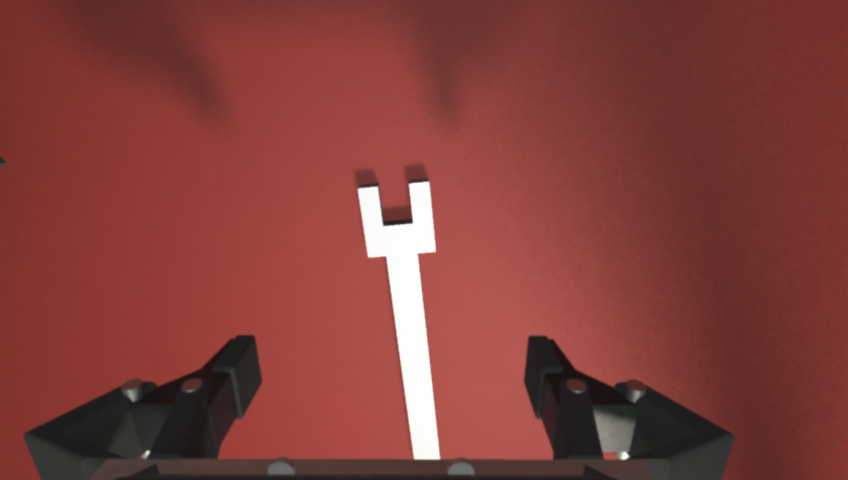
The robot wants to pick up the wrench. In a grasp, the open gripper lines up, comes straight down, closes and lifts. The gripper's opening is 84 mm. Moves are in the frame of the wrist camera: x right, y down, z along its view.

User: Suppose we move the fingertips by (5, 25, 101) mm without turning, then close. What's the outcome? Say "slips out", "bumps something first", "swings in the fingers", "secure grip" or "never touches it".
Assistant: secure grip

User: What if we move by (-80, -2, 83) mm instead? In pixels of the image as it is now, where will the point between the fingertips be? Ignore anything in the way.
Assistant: (248, 309)

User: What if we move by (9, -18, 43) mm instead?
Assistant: (420, 288)

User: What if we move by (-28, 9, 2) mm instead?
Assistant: (306, 385)

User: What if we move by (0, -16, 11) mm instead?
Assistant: (394, 303)

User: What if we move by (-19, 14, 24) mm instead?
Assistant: (346, 378)
